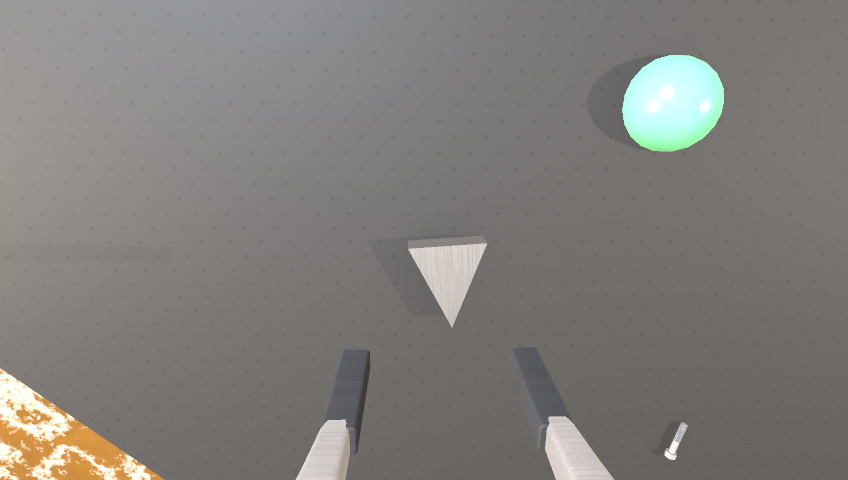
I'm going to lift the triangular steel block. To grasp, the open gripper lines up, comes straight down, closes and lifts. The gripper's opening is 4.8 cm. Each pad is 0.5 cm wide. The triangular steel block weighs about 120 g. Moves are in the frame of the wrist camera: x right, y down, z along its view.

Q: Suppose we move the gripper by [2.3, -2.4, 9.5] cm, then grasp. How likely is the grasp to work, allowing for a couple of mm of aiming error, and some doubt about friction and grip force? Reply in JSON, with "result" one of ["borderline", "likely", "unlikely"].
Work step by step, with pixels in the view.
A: Open fingertips: [432, 271] and [519, 270]
Their height above the table: 0.9 cm
Way in: a finger hits the triangular steel block at [430, 268].
Answer: {"result": "unlikely"}
